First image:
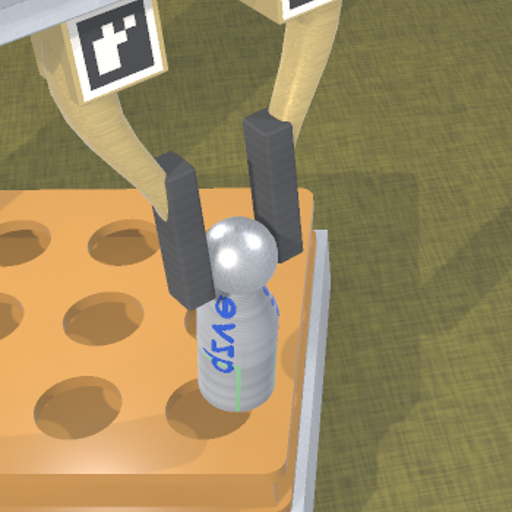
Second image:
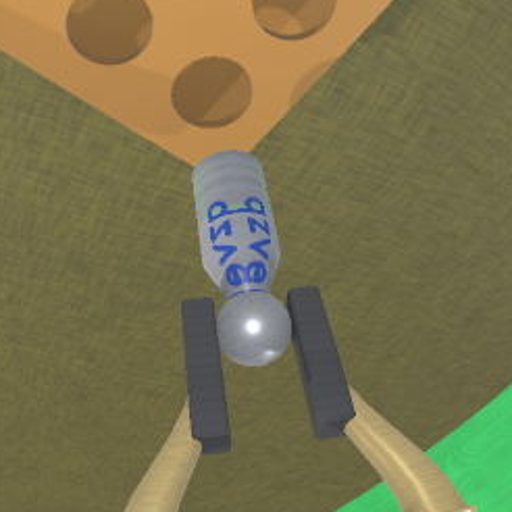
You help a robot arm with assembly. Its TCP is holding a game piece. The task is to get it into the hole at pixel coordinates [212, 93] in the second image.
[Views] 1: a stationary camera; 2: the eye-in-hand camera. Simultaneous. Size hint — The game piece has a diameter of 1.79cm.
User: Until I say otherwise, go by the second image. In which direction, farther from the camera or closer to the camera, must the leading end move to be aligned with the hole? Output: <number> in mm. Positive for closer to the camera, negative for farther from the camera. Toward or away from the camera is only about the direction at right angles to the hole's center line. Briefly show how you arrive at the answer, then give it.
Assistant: The second image: leading end at (227, 173), hole at (212, 93)
The first image: leading end at (236, 381), hole at (209, 406)
Let g be the gap along the axis, d the offset away from the second image's camera, and s the offset to the right in the second image
s ≈ -0.4 mm
In the second image it looks 20.5 mm out along the axis: 0.5 g + 0.87 d = 20.5
In the first image it looks 4.5 mm out along the axis: 0.7 g - 0.59 d + 0.41 s = 4.5
Solving: g = 17.9 mm, d = 13.3 mm
Answer: 13.3
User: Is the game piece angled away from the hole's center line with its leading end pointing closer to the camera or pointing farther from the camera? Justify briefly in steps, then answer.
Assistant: If it were straight, the game piece would be seen about 38° from end-on
It's seen about 49° from end-on
Its tail end leans 49 - 38 = 11° farther from the camera, so its leading end points closer to the camera
Answer: closer
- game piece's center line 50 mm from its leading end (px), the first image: (239, 236)
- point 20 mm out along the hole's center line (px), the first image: (198, 349)
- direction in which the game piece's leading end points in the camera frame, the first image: [-0.11, 0.62, 0.78]
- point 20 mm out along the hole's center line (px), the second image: (220, 134)
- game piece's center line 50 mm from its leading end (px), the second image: (257, 353)
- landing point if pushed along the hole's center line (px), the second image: (219, 134)
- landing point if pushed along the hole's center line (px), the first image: (244, 433)
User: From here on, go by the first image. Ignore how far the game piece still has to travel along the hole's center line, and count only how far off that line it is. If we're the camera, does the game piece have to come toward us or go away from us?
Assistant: away from us
